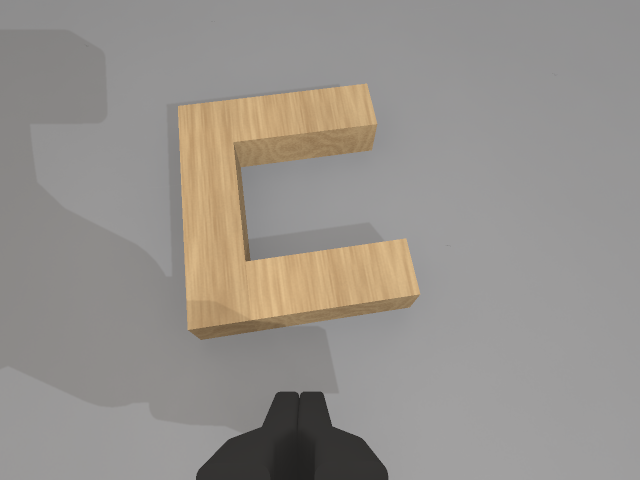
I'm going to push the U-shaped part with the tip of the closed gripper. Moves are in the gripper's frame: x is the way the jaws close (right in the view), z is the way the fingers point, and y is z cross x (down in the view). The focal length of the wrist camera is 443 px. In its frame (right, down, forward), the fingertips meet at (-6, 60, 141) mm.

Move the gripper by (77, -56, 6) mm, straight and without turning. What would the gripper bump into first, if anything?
Nothing

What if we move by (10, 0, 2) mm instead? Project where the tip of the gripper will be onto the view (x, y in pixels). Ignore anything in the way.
(332, 425)

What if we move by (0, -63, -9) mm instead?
(297, 229)
